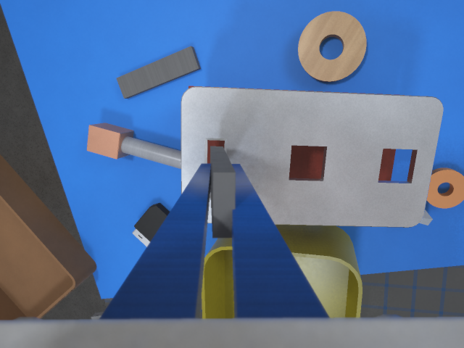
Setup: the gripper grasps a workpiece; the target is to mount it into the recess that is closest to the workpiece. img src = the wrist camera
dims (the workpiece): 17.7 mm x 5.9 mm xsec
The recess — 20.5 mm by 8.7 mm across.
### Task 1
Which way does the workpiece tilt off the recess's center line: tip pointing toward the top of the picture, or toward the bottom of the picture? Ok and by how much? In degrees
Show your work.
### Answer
Tip at [216, 165]
50 mm back along its center line: [220, 188]
If it were straight, that would be at [212, 198]
The difference has a component of 10.0 px toward the top of the picture
At about 2.96 px/mm, that's 10.0 / 2.96 = 3.4 mm
Its tail end leans asin(3.4 / 50) = 4° that way, so its tip points toward the bottom of the picture
Final answer: down, 4°

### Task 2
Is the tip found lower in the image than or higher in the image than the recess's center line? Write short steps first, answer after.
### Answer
Tip at [216, 165], recess at [215, 160]
Gap along the axis ≈ 14.2 mm
Pushed straight in, it lands at [216, 159]
Its miss has a component of 1.6 px toward the top of the picture
Scale that way ≈ 1.93 px/mm
Offset = 1.6 / 1.93 = 0.8 mm
Final answer: higher
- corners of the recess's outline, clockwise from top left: [207, 140], [224, 140], [223, 180], [206, 179]
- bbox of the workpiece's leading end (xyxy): [210, 146, 222, 183]
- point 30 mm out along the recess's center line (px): [213, 175]
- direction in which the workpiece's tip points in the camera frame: [-0.09, -0.18, 0.98]
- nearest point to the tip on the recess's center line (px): [214, 166]
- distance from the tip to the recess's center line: 1.1 mm
